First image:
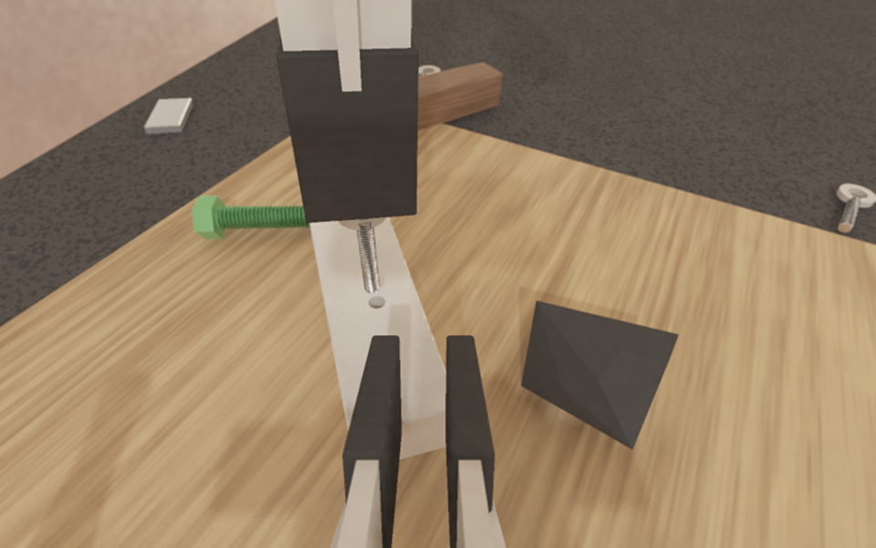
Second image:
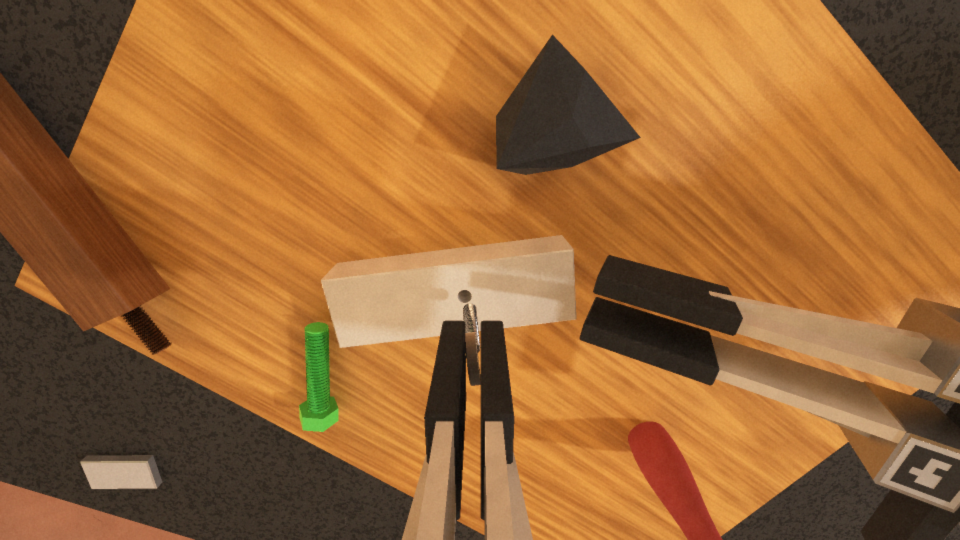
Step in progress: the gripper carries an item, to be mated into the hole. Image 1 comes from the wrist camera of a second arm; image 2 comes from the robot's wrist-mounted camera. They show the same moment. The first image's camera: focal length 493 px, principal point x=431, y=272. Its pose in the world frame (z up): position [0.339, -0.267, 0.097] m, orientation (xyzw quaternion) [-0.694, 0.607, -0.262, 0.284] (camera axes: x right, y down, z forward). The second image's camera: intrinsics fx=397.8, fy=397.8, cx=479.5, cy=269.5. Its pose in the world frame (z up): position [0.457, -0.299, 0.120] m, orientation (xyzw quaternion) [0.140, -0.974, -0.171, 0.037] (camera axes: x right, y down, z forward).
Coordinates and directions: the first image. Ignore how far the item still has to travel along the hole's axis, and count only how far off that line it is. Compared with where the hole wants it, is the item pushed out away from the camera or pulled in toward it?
Pulled in

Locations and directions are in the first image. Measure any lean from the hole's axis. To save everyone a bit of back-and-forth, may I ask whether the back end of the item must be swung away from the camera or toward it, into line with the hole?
Away
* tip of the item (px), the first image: x=372, y=288
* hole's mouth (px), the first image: x=376, y=302
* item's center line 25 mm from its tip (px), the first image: x=364, y=225
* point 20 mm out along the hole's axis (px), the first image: x=372, y=256
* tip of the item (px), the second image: x=469, y=308
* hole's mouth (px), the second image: x=464, y=296
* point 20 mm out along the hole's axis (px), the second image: x=464, y=320
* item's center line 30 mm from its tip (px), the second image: x=472, y=354
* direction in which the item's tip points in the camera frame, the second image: [-0.05, -0.36, 0.93]
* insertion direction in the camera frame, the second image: [-0.02, -0.34, 0.94]
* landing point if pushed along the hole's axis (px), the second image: x=469, y=298
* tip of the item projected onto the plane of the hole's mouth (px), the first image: x=374, y=307
